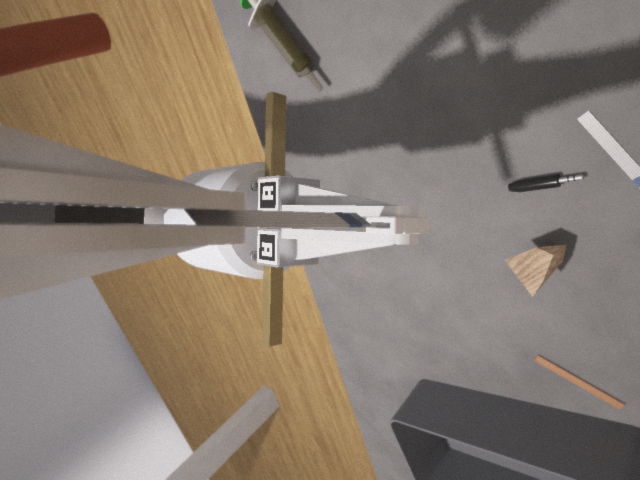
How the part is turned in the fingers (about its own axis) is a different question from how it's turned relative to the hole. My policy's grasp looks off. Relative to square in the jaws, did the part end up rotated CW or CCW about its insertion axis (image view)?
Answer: CW

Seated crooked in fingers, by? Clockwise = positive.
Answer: +30°

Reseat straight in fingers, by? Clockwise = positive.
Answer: -30°

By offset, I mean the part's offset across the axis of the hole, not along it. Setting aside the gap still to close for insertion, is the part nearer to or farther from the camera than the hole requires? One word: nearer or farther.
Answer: nearer

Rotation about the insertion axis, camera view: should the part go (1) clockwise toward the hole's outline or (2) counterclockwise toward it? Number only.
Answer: 2

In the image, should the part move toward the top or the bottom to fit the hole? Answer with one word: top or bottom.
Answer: bottom

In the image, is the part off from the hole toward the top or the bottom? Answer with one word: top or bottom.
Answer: top

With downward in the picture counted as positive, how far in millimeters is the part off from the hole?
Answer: -2 mm
